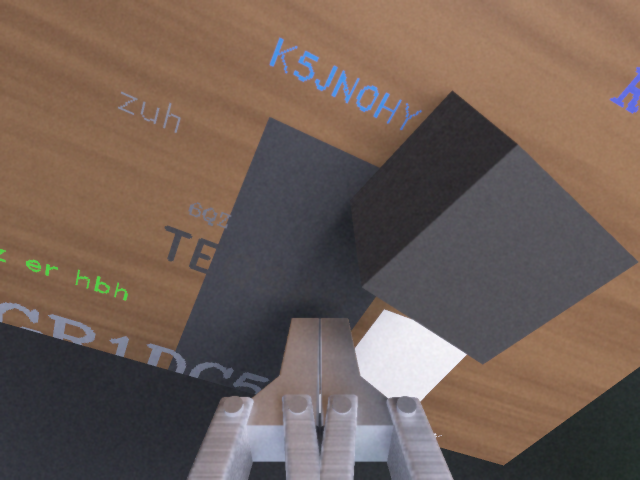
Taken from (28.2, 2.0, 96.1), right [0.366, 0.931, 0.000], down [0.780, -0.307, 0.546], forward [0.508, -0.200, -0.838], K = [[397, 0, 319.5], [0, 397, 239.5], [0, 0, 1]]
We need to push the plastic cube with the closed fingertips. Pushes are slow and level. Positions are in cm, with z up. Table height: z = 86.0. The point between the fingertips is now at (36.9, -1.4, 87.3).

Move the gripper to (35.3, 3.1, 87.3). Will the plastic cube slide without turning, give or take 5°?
No

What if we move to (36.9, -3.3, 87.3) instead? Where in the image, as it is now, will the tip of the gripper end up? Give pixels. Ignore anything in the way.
(266, 350)

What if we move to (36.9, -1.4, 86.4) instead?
(319, 316)
